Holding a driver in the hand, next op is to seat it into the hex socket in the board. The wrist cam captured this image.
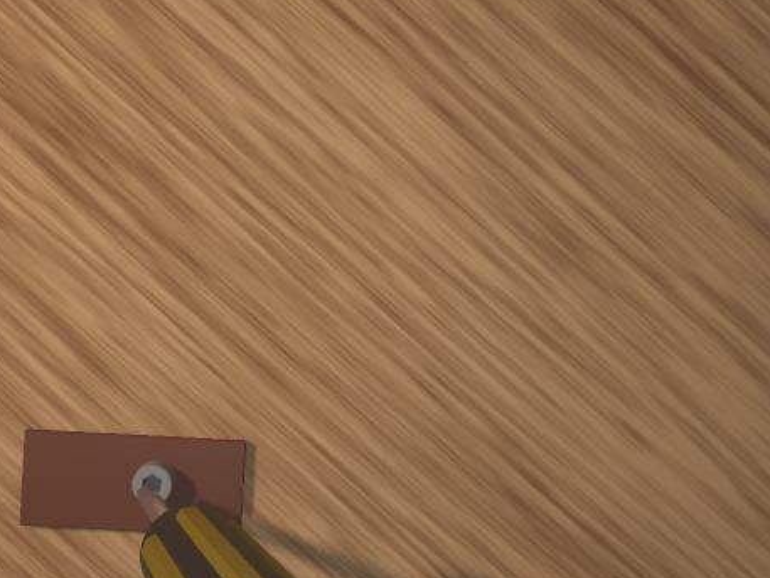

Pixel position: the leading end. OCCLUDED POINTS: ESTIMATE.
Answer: [146, 493]
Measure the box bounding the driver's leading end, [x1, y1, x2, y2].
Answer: [137, 484, 154, 503]
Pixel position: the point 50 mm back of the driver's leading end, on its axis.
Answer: [179, 540]
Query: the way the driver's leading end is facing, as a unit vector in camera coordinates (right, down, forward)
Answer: [-0.31, 0.01, 0.95]
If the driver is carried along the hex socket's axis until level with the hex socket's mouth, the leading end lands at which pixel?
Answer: [150, 487]
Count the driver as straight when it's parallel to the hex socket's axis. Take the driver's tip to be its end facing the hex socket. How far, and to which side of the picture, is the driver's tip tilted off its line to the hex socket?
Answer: 18.0° to the left
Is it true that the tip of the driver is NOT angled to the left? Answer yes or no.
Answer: no
